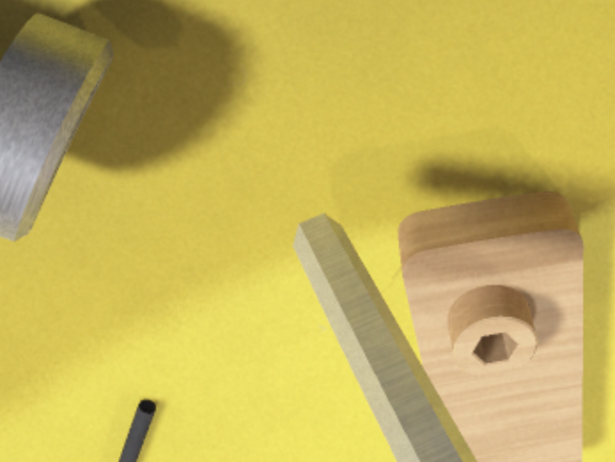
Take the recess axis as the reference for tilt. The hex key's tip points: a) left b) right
a
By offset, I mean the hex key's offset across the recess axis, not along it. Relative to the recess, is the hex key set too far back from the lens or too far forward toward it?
Too far forward toward the lens, 31.7 mm.
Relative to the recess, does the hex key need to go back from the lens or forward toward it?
Back from the lens, 31.7 mm.
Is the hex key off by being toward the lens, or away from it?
Toward the lens, 31.7 mm.
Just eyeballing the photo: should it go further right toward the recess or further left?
It should go further right.
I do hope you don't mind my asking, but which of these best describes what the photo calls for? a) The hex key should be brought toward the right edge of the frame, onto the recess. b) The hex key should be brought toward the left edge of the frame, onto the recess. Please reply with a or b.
a
